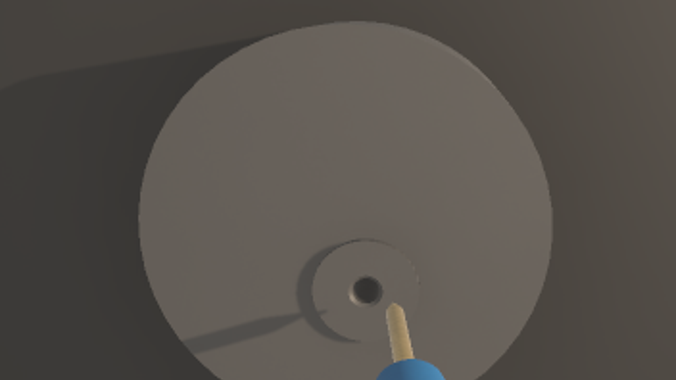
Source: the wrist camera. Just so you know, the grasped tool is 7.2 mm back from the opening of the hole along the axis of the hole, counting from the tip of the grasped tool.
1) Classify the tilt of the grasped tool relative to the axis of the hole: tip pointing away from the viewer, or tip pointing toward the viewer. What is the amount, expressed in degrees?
Toward, 2.9°

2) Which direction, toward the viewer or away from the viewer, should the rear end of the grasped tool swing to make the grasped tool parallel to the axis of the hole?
Toward

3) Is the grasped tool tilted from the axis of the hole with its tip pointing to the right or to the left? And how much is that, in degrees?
Left, 6.4°

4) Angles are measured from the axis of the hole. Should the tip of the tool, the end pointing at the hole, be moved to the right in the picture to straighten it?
Yes

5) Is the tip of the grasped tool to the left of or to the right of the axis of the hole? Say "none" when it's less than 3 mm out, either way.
Right

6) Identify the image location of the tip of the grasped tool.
x=393, y=303

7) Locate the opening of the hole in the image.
x=365, y=291

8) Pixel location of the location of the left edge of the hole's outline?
x=352, y=289

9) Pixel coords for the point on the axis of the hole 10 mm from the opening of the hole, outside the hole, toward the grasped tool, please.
x=362, y=306

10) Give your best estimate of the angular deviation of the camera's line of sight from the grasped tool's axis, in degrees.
20.8°

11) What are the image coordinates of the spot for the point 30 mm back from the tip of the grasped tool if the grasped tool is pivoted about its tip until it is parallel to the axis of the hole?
x=385, y=358

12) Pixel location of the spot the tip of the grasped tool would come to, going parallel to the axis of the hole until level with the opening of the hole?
x=394, y=293
